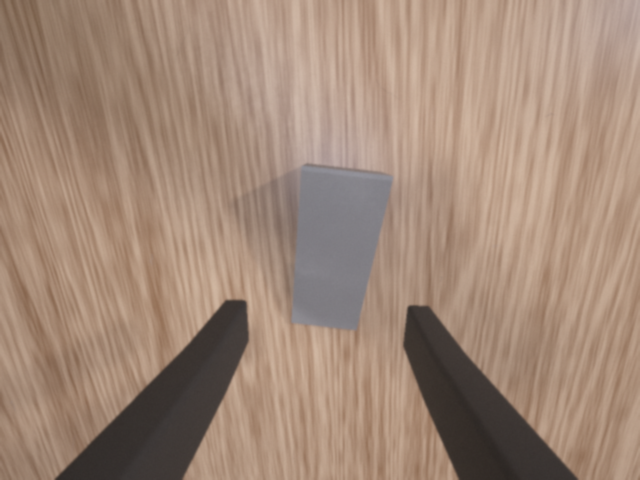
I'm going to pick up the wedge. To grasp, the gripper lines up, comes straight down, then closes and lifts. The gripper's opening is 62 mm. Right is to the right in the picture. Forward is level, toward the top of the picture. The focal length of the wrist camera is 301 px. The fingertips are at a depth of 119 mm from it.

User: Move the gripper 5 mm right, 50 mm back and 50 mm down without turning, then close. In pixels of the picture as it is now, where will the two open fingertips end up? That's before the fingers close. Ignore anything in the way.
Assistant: (283, 351) and (386, 354)

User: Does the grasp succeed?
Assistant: No.

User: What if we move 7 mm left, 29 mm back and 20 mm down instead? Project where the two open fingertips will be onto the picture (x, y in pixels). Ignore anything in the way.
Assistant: (249, 351) and (376, 356)
